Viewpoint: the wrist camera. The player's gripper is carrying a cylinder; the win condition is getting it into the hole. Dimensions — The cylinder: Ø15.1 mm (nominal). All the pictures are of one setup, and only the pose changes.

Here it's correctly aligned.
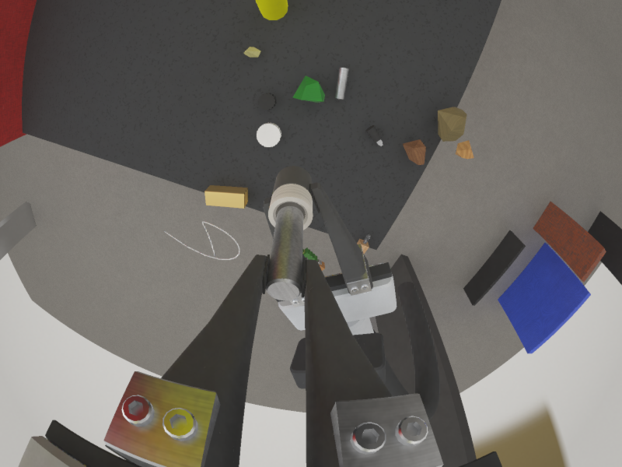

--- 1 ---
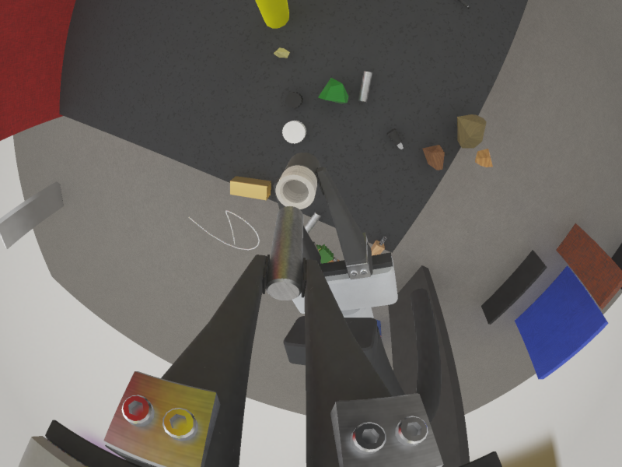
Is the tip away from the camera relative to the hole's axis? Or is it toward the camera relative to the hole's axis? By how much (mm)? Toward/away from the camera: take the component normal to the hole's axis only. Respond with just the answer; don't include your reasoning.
Away, 1.7 mm
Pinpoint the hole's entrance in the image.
(295, 192)
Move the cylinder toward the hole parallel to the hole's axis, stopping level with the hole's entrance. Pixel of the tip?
(297, 196)
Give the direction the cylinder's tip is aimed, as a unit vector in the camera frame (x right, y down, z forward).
[0.00, -0.63, 0.78]
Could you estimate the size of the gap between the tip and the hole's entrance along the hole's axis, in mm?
22.7 mm
